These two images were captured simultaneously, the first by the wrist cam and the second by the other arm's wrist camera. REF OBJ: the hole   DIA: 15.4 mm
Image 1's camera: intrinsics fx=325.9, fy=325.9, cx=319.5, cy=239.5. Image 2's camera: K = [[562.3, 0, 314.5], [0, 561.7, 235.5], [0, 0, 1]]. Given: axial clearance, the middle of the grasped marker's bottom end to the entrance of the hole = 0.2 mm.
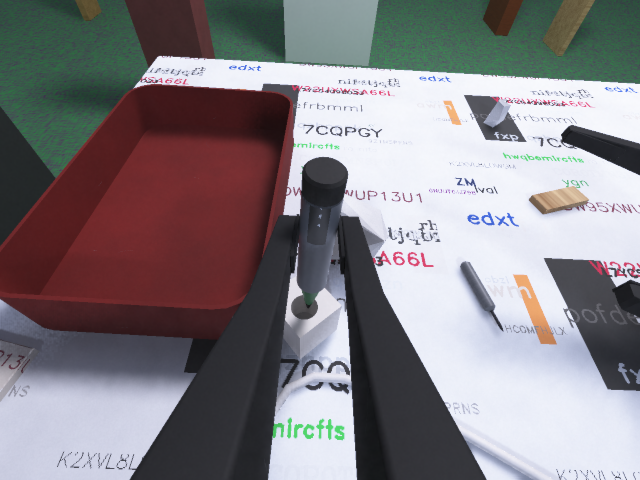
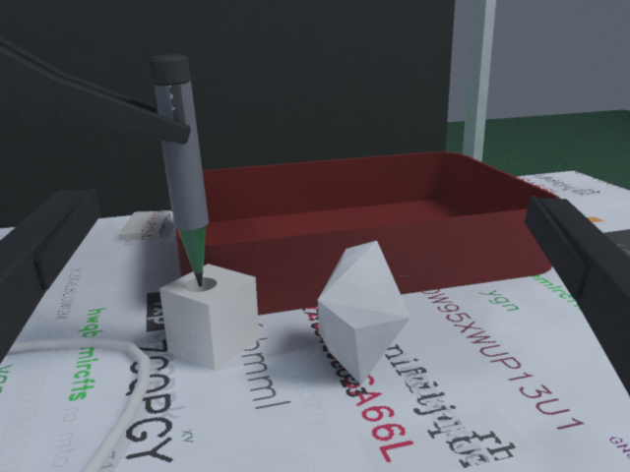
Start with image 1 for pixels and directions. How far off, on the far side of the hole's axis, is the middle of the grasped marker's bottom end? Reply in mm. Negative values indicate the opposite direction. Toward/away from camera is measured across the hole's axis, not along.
-0.2
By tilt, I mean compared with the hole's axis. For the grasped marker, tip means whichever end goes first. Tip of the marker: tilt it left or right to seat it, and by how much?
Right by 2°
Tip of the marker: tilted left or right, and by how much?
Left by 2°
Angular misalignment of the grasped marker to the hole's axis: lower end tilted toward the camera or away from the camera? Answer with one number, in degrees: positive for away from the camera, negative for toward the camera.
2
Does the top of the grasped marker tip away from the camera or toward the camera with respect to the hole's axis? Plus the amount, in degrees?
2 degrees toward
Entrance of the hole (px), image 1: (304, 307)
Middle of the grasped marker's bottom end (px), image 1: (308, 307)
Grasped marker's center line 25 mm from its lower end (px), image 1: (310, 286)
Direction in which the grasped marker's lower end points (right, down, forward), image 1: [-0.08, 0.59, 0.80]
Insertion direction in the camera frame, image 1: [-0.04, 0.62, 0.78]
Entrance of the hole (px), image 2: (200, 284)
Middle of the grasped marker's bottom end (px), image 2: (200, 286)
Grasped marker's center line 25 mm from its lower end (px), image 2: (193, 236)
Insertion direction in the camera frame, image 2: [0.02, 0.93, 0.36]
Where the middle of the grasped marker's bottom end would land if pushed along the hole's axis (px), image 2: (200, 286)
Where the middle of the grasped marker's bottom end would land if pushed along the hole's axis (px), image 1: (308, 307)
